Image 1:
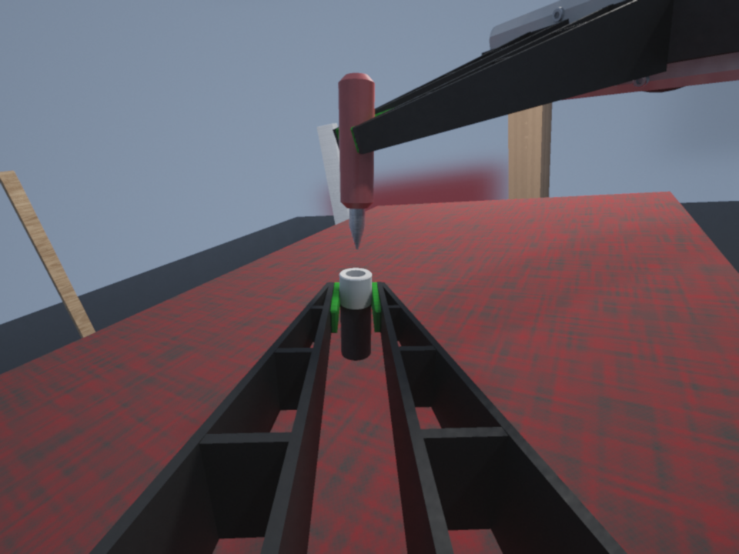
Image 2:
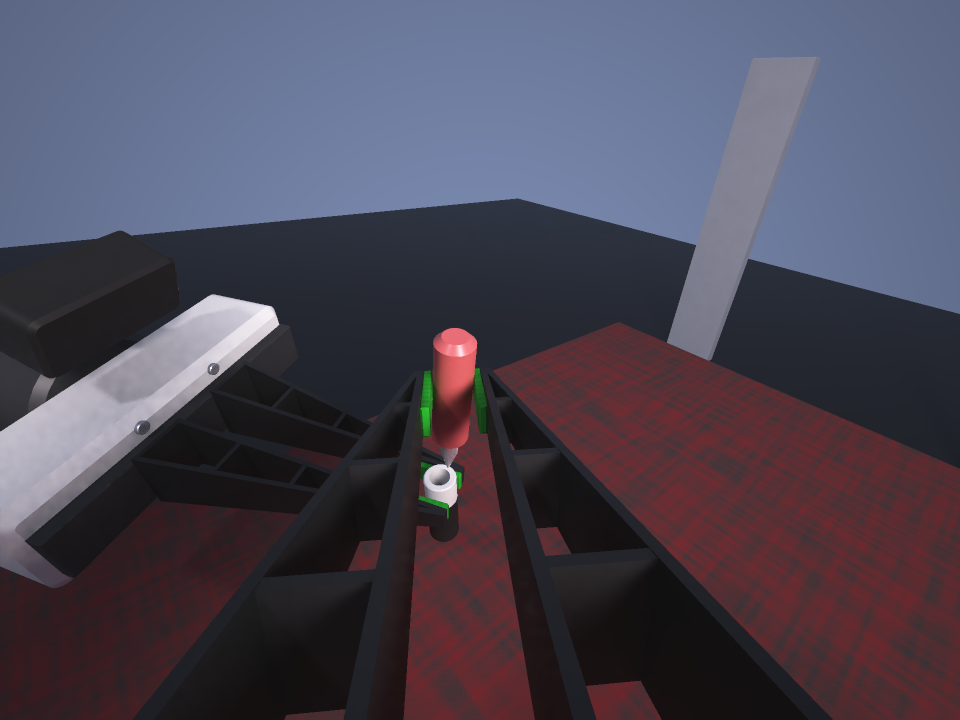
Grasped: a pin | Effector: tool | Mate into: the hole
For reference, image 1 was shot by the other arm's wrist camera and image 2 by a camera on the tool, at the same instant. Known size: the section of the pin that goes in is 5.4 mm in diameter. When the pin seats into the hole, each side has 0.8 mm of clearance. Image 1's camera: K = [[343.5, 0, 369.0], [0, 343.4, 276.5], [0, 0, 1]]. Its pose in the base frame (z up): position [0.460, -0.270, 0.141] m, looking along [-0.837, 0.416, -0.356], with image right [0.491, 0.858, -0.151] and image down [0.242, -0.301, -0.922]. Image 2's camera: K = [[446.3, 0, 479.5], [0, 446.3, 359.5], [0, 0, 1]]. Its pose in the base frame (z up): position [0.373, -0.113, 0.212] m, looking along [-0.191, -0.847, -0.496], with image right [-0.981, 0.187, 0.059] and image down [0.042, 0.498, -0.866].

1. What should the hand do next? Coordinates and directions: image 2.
Tilt the pin's back end 4.3° left, pivoting on its leading end. Shift the pin 3.0 mm left and 2.1 mm farther from the camera. Then slide it straight in.
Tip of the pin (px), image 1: [357, 249]
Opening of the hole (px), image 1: [355, 273]
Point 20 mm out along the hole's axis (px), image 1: [355, 215]
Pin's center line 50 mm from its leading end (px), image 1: [356, 88]
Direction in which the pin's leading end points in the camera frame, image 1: [-0.01, 0.96, 0.29]
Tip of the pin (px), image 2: [448, 466]
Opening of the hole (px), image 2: [439, 476]
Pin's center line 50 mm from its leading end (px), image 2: [455, 346]
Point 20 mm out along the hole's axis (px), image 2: [436, 437]
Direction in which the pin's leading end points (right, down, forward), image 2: [-0.08, 0.77, 0.64]
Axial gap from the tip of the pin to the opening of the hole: 7.5 mm
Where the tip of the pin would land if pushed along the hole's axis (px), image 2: [449, 480]
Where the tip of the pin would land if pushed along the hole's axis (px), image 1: [357, 269]

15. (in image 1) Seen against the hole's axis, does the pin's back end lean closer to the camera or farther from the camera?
Farther

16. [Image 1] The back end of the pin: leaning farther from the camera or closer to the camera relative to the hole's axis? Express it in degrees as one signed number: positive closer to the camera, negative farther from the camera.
-4.8
